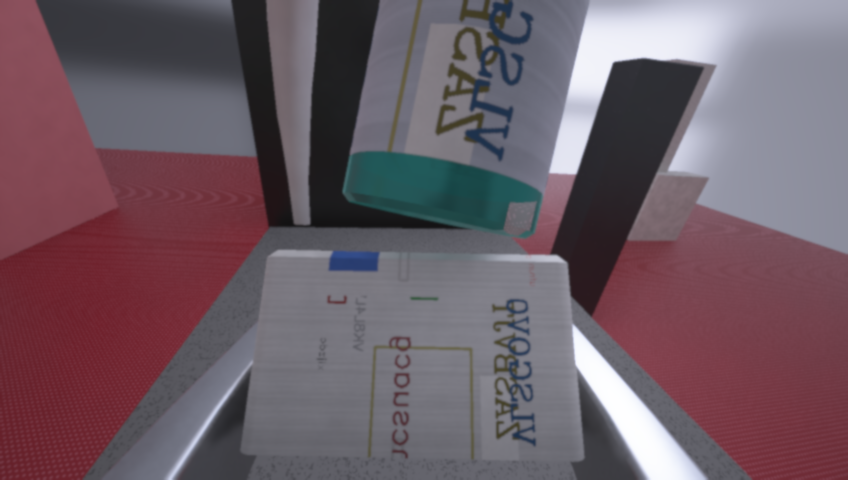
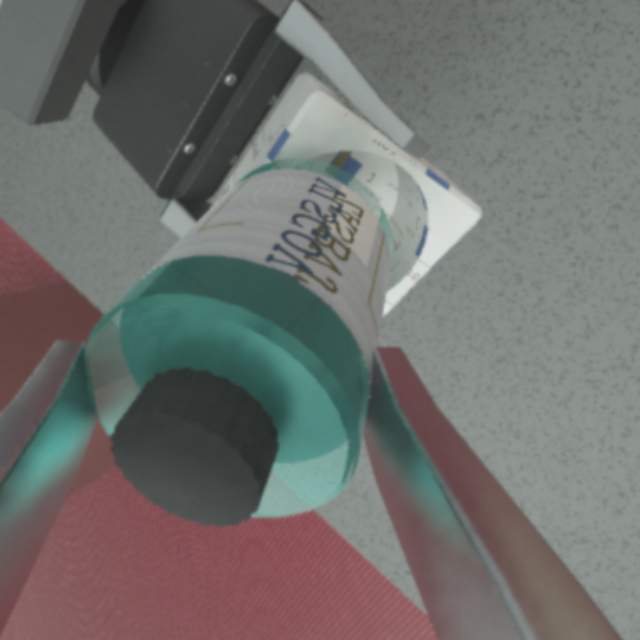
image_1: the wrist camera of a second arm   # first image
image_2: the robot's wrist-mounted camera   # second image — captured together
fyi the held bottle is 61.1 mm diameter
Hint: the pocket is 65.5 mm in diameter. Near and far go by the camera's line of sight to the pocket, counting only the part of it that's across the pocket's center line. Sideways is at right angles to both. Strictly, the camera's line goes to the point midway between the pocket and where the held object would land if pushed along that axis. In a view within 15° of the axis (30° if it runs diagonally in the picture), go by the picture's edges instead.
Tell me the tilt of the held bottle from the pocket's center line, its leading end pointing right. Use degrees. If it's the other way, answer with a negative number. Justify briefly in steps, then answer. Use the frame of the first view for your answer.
Leading end at [436, 220]
50 mm back along its center line: [469, 67]
If it were straight, that would be at [437, 89]
The difference has a component of 28.1 px right
At about 2.91 px/mm, that's 28.1 / 2.91 = 9.7 mm
Its back end leans asin(9.7 / 50) = 11° that way, so its leading end points left
So: -11

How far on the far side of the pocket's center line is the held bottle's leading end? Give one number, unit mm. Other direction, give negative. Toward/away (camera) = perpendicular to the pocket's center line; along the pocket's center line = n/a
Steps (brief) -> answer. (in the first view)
The first view: leading end at [436, 220], pocket at [419, 270]
The second view: leading end at [301, 244], pocket at [340, 237]
Let g be the gap along the axis, d the offset away from the first view's camera, and s the offset to the right in the first view
s ≈ 5.4 mm
In the first view it looks 16.4 mm out along the axis: 0.99 g - 0.11 d = 16.4
In the second view it looks -2.7 mm out along the axis: 0.47 g + 0.75 d + 0.46 s = -2.7
Solving: g = 14.8 mm, d = -16.2 mm
So: -16.2

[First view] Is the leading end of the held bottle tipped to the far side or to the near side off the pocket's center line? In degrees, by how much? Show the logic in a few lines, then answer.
Leading end at [436, 220]
50 mm back along its center line: [469, 67]
If it were straight, that would be at [437, 89]
The difference has a component of 29.3 px to the near side
At about 2.24 px/mm, that's 29.3 / 2.24 = 13.1 mm
Its back end leans asin(13.1 / 50) = 15° that way, so its leading end points to the far side
So: 15 deg to the far side
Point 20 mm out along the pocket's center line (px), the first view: [421, 218]
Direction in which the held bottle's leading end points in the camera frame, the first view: [-0.21, 0.98, 0.05]
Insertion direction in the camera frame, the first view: [-0.02, 0.98, -0.21]
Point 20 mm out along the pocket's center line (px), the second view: [350, 262]
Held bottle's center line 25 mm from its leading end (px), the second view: [283, 279]
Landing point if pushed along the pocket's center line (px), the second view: [297, 226]
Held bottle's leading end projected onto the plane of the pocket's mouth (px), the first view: [435, 264]
